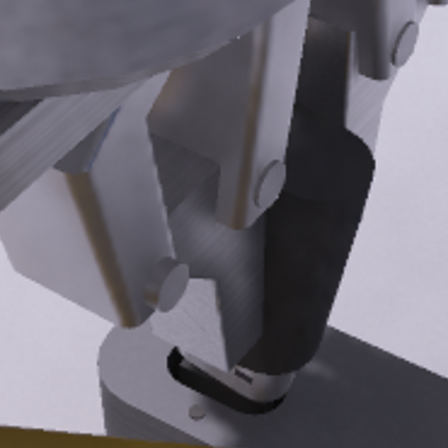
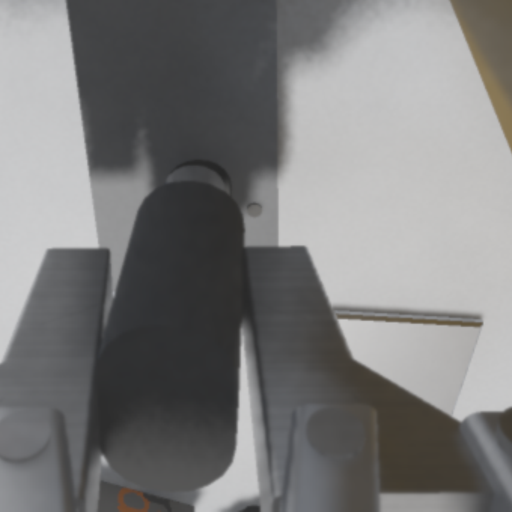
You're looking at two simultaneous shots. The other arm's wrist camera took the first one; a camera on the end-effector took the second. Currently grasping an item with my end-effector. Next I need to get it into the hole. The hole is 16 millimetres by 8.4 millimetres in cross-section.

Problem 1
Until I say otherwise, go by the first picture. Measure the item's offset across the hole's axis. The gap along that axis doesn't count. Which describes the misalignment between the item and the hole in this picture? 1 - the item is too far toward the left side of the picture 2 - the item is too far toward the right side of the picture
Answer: 2
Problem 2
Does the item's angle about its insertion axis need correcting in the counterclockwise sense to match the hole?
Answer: Yes.
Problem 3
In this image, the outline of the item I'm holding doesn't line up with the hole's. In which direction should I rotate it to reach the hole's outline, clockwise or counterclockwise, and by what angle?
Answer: Counterclockwise, 3°.
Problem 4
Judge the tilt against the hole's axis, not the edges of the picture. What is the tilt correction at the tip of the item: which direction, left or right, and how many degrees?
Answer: Right, 8°
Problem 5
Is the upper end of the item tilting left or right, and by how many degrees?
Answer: Right, 8 degrees
